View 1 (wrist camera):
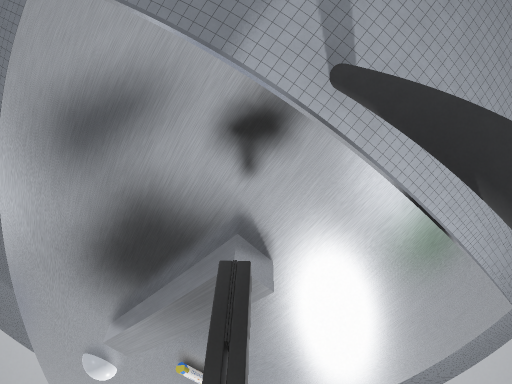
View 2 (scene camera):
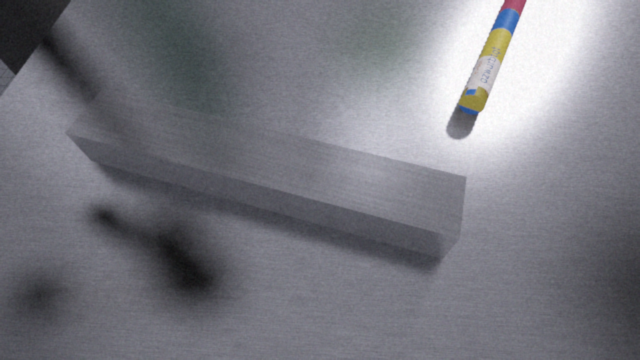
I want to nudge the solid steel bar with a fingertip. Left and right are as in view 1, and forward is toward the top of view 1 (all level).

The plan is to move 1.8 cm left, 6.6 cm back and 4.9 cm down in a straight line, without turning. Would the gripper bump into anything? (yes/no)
yes
